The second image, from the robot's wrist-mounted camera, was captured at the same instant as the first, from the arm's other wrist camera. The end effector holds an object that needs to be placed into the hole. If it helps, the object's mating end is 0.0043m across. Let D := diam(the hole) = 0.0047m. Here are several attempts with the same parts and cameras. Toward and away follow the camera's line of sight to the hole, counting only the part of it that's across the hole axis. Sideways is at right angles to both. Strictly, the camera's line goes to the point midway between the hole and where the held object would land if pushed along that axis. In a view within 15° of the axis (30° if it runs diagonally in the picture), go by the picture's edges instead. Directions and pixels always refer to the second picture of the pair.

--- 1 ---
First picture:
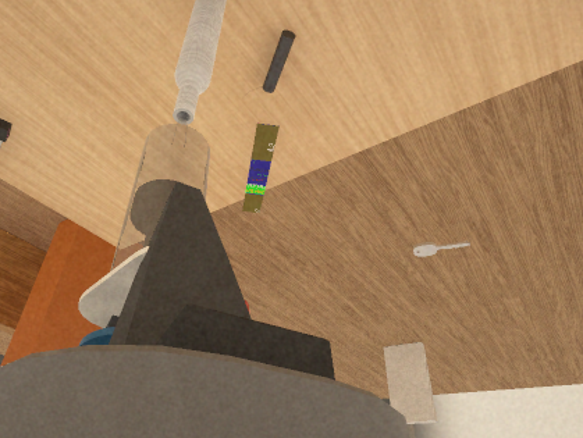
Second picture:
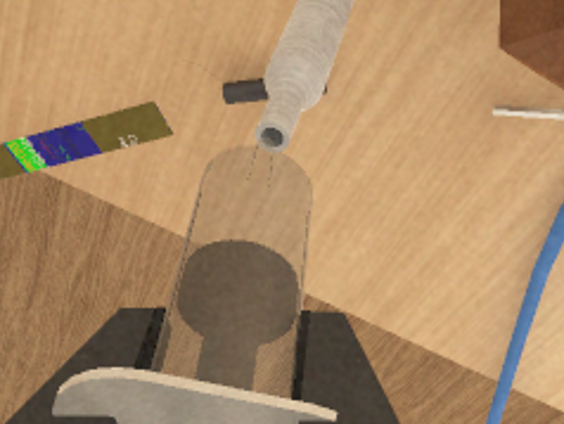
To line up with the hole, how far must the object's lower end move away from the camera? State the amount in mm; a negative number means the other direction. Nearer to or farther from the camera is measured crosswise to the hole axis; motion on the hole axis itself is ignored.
-0.7
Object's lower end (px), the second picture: (265, 144)
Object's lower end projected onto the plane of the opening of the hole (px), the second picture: (267, 138)
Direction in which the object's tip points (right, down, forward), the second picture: [0.02, -0.74, 0.67]

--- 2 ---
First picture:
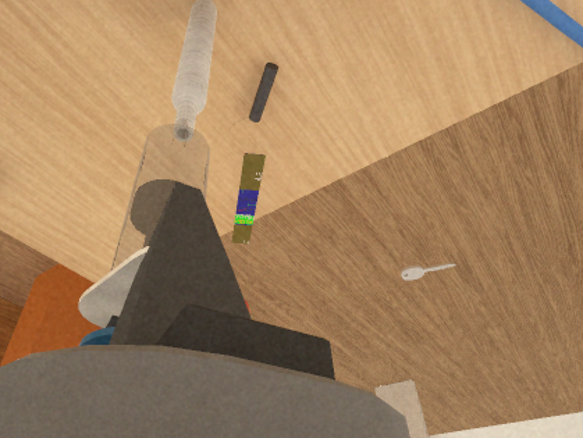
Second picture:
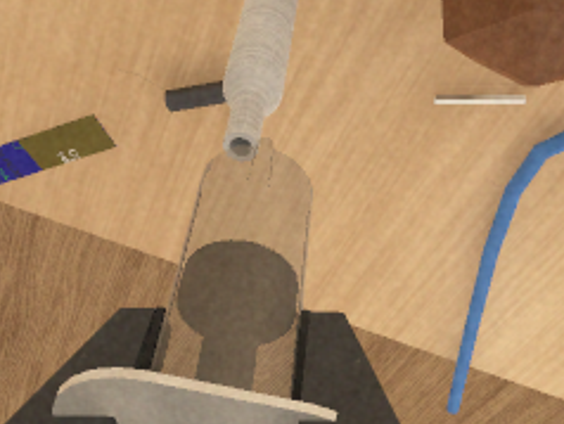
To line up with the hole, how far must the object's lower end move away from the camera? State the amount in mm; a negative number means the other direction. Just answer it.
3.4
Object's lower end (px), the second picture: (265, 144)
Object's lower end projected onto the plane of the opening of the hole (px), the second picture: (266, 139)
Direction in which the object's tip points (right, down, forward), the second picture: [0.02, -0.74, 0.67]

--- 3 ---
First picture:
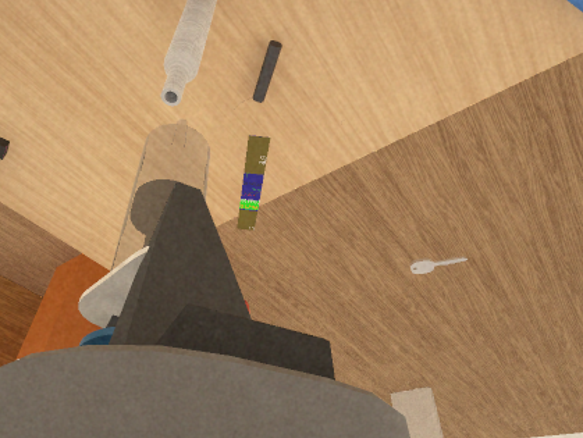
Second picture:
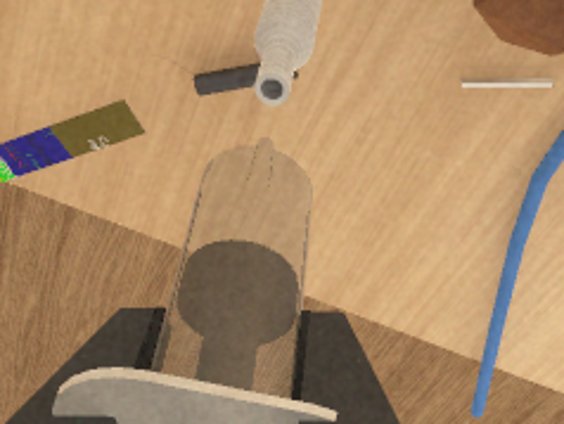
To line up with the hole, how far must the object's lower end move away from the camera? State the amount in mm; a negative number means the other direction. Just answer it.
-6.2
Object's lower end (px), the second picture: (265, 144)
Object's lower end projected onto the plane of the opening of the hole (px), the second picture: (272, 117)
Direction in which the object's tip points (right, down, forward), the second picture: [0.02, -0.74, 0.67]

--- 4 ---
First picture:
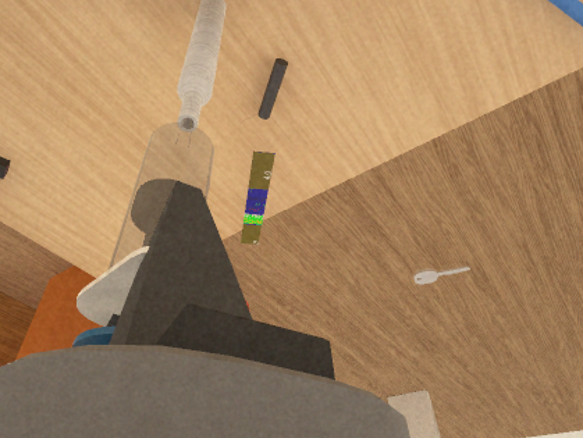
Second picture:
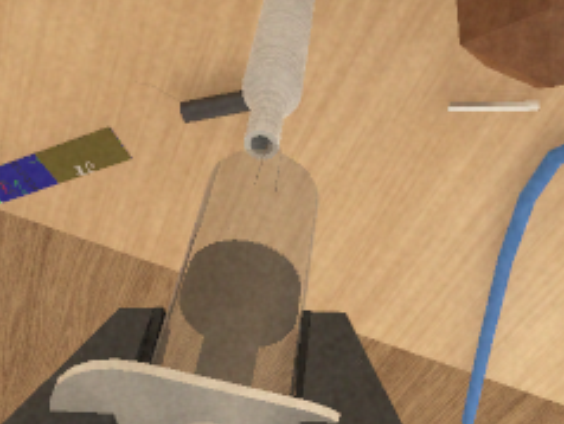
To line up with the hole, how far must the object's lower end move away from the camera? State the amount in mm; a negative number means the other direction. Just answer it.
1.2
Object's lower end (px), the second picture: (273, 150)
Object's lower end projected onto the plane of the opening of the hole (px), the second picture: (274, 143)
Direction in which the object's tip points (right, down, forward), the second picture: [0.04, -0.72, 0.69]

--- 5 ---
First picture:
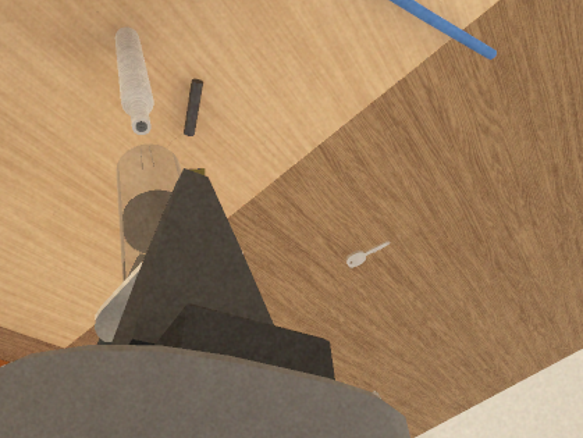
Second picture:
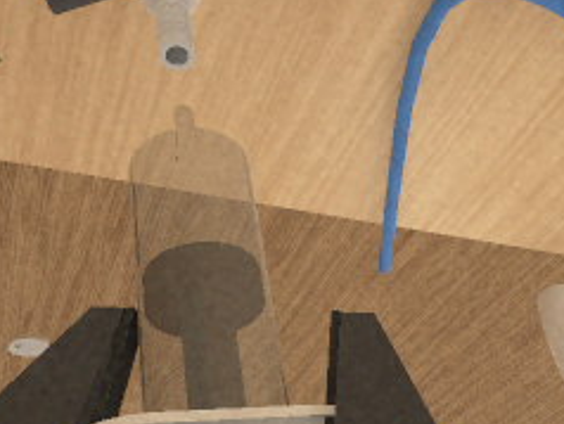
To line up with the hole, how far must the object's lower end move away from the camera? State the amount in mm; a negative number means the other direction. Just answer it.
-0.1
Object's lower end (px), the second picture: (183, 111)
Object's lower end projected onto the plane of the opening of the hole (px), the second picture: (176, 56)
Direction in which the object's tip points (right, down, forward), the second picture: [-0.20, -0.84, 0.51]

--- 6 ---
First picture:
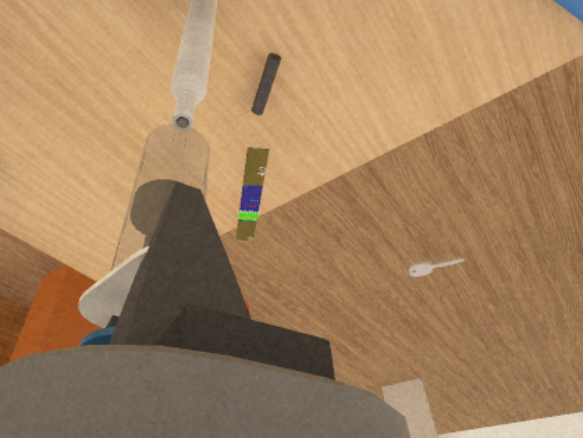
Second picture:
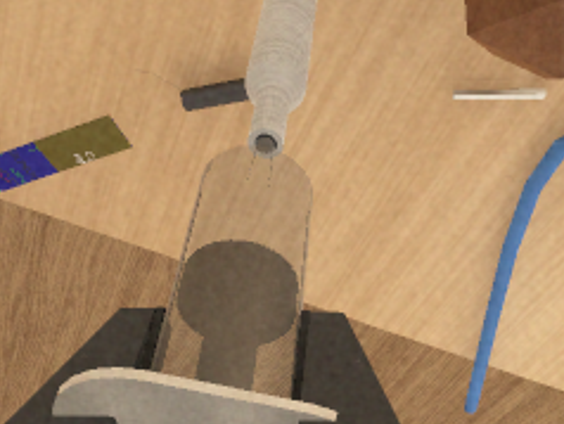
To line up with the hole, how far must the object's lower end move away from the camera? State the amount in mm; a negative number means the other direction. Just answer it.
0.0
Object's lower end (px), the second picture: (265, 144)
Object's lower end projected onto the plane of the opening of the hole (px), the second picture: (265, 143)
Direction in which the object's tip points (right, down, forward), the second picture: [0.02, -0.74, 0.67]
